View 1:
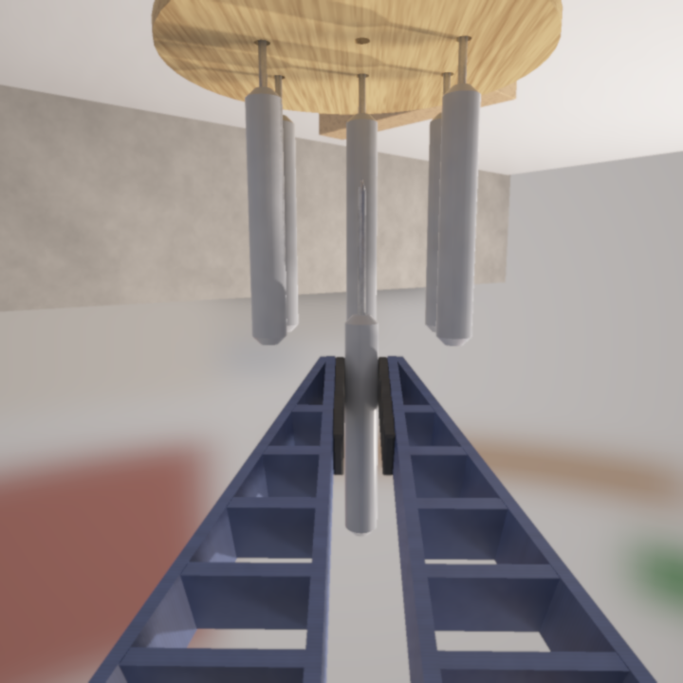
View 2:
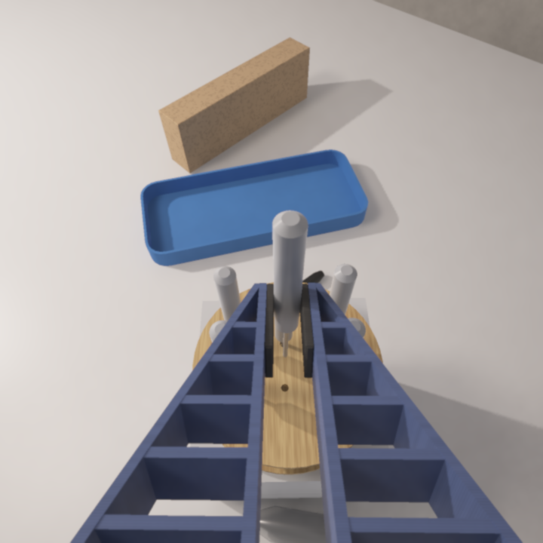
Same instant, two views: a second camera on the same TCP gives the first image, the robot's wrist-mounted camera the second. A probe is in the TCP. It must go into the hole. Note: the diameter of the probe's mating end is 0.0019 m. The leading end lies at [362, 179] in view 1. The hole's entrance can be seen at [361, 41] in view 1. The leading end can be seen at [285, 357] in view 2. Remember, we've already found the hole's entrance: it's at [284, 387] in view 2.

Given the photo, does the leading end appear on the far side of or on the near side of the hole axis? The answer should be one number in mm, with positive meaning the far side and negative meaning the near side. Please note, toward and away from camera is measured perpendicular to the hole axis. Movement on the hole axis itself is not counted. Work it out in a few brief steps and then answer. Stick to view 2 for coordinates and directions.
View 2: leading end at [285, 357], hole at [284, 387]
View 1: leading end at [362, 179], hole at [361, 41]
Let g be the gap along the axis, d the offset away from view 2's camera, and s the offset to the right in view 2
s ≈ -0.4 mm
In view 2 it looks 11.9 mm out along the axis: 0.28 g + 0.96 d = 11.9
In view 1 it looks 27.6 mm out along the axis: 0.93 g + 0.36 d - 0.02 s = 27.6
Solving: g = 28.0 mm, d = 4.2 mm
Answer: 4.2
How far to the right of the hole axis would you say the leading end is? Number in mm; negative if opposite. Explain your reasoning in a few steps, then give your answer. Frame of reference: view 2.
Leading end at [285, 357], hole at [284, 387]
Gap along the axis ≈ 27.9 mm
Pushed straight in, it lands at [284, 378]
Its miss has a component of 0.9 px left
Scale that way ≈ 2.17 px/mm
Offset = 0.9 / 2.17 = 0.4 mm
Answer: -0.4
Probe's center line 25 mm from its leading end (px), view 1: [361, 287]
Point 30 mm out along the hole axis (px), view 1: [361, 185]
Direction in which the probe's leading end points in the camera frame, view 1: [0.00, -0.99, -0.16]
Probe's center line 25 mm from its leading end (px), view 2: [286, 332]
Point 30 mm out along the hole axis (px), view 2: [285, 365]
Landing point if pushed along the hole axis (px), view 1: [362, 48]
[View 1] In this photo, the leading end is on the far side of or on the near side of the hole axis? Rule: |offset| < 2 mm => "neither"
Far side
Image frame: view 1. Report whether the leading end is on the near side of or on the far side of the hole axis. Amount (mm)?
Far side, 4.2 mm
